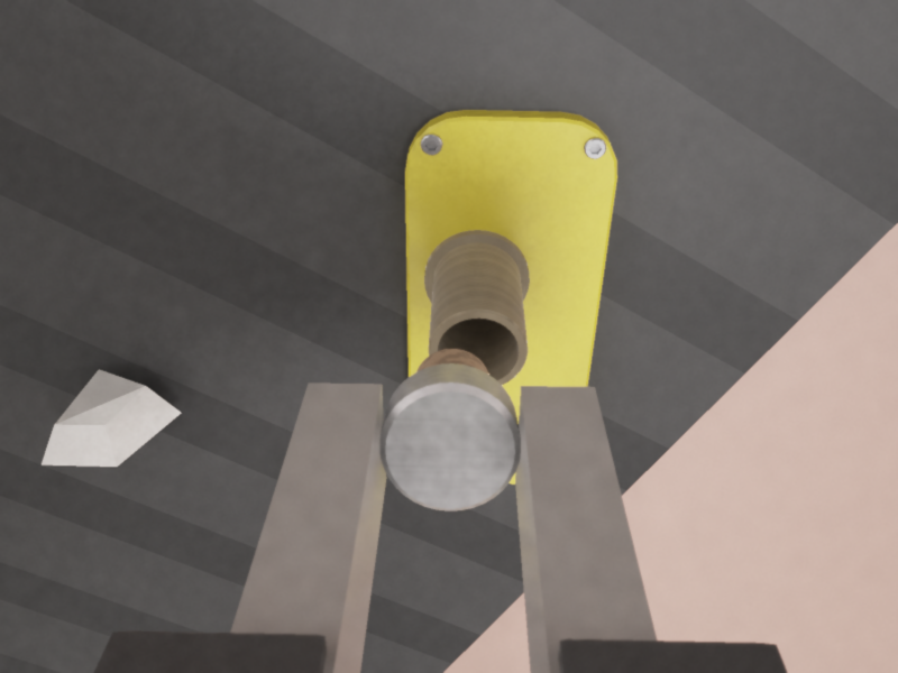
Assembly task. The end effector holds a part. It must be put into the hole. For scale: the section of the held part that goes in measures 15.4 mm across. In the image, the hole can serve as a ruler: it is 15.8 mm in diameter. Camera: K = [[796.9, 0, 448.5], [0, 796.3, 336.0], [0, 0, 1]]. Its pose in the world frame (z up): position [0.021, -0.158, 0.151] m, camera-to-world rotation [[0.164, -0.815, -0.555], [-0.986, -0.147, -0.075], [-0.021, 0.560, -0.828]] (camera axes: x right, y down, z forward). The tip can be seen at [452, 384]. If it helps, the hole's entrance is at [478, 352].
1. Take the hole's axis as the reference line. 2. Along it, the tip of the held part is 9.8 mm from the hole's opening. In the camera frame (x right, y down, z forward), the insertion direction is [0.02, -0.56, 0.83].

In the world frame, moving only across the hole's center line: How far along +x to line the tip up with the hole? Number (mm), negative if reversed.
1.2

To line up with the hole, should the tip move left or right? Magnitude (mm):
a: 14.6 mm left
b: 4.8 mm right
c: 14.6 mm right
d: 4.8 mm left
b

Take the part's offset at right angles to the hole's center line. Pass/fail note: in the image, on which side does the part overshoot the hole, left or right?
Left

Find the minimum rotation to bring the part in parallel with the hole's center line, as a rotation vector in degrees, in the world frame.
[2, -16, 0]

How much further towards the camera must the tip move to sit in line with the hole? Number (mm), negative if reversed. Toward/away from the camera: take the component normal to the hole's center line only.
0.4

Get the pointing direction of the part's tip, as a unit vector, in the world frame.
[-0.27, -0.04, -0.96]

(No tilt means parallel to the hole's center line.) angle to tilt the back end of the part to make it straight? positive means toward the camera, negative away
-15.8°

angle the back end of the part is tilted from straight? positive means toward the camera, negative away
+15.8°

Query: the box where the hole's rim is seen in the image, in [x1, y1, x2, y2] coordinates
[437, 318, 518, 384]

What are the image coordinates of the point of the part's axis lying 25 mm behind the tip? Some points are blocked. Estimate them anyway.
[450, 445]

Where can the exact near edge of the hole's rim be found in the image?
[478, 318]

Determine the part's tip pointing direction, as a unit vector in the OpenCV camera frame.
[0.01, -0.31, 0.95]

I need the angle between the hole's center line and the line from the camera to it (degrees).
35.2°

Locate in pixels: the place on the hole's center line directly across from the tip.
[478, 383]

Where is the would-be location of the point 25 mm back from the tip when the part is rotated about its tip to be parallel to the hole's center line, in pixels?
[449, 481]

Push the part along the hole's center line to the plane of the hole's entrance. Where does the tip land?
[452, 354]

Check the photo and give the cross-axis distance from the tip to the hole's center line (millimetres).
4.9 mm
